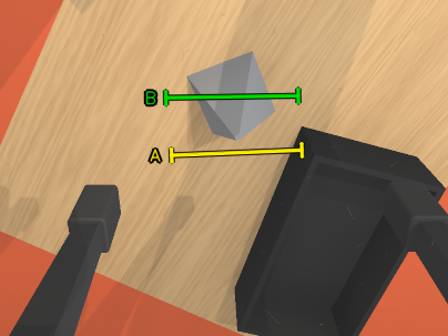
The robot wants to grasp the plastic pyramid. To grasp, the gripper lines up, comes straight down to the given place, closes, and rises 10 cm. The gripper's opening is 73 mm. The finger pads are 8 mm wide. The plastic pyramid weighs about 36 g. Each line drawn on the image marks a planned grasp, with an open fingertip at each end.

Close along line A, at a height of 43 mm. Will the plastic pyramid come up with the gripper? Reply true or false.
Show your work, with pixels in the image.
Open fingertips: [171, 155] and [301, 150]
Way in: clear.
Between the pads: nothing. They close 6 mm to the side of it.
Answer: false
